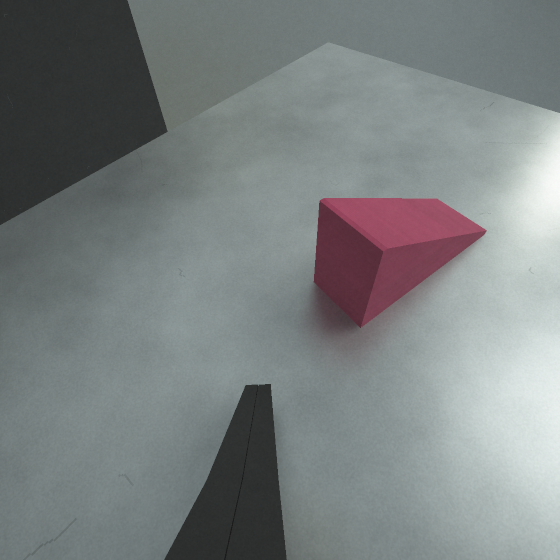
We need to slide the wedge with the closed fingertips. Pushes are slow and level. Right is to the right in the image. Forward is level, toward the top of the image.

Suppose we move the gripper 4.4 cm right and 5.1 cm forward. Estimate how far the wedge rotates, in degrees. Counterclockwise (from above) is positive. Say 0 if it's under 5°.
0
